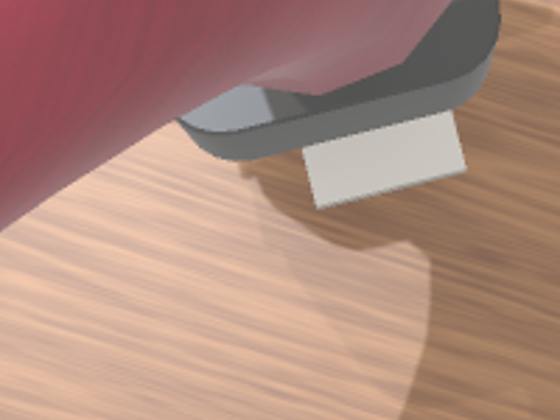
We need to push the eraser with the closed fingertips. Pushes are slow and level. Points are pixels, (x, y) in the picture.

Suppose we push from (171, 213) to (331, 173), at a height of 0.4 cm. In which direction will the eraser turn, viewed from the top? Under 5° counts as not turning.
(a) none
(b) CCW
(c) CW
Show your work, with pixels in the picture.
In the picture, it goes mostly right.
The center of mass is at (384, 159).
The push's line passes through the center of mass.
Pushing right, through the center of mass, slides it with almost no turn.
Answer: a
